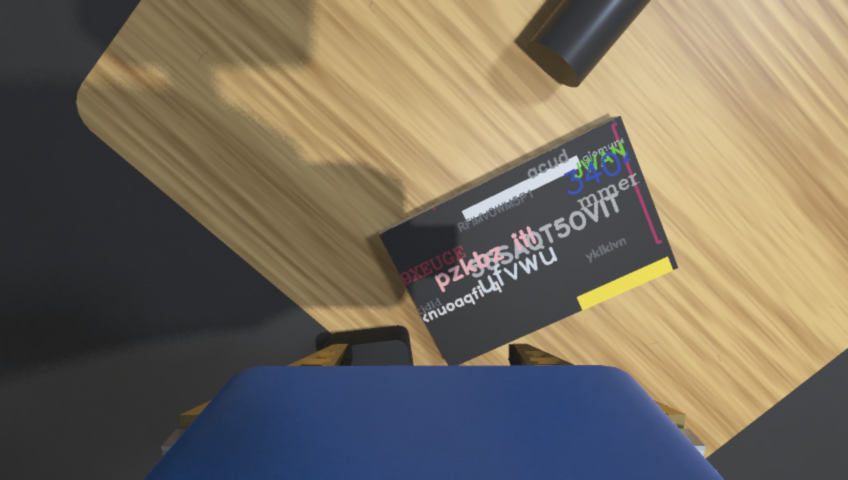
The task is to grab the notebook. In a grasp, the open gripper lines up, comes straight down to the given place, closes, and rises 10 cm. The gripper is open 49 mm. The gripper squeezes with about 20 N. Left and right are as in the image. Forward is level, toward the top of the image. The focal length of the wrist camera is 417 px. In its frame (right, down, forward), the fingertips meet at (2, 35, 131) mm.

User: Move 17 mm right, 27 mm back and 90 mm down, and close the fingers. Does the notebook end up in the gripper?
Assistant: No

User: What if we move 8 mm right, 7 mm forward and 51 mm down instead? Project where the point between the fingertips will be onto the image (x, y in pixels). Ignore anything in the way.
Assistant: (449, 280)

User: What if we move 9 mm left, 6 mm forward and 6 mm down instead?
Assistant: (401, 325)

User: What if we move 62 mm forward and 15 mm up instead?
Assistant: (431, 149)

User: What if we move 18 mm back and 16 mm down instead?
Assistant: (429, 376)

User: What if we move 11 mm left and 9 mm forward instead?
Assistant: (395, 326)

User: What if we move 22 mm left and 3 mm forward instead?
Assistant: (360, 341)

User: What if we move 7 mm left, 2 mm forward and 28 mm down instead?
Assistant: (411, 312)

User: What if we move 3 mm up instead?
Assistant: (430, 357)
